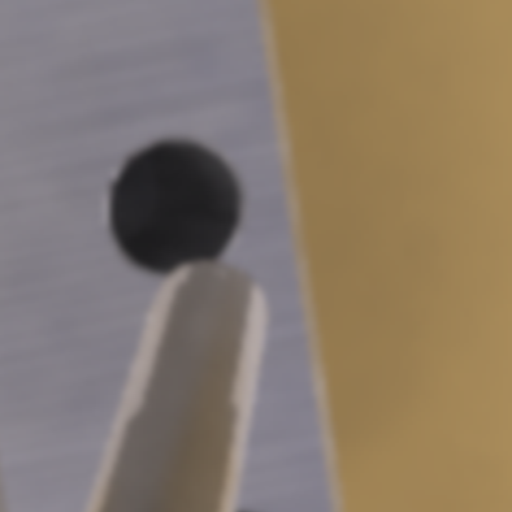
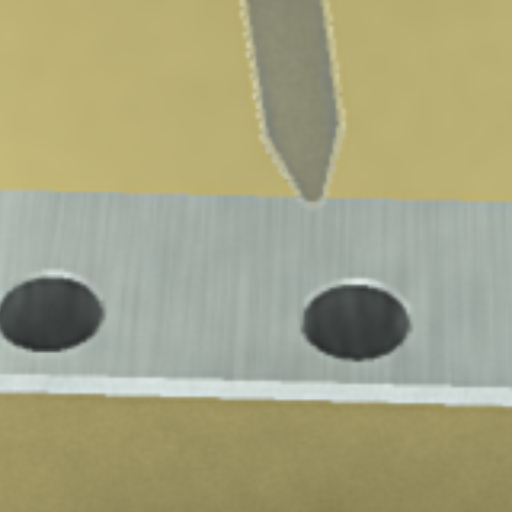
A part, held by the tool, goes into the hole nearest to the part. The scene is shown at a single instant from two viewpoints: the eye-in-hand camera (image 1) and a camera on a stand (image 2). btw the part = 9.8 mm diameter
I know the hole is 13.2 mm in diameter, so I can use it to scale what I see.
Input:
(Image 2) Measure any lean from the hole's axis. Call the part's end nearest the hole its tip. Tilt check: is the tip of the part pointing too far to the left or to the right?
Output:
right

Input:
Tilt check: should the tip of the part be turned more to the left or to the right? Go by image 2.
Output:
left

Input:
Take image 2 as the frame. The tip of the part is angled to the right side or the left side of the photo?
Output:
It is angled to the right side.

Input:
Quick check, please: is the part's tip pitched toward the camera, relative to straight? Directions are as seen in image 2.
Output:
Yes

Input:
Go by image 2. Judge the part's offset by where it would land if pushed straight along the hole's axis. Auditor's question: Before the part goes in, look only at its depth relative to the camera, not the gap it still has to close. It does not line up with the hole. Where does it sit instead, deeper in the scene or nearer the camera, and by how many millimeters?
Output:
Deeper in the scene, 0.7 mm

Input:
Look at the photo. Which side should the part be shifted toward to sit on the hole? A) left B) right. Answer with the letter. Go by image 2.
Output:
B
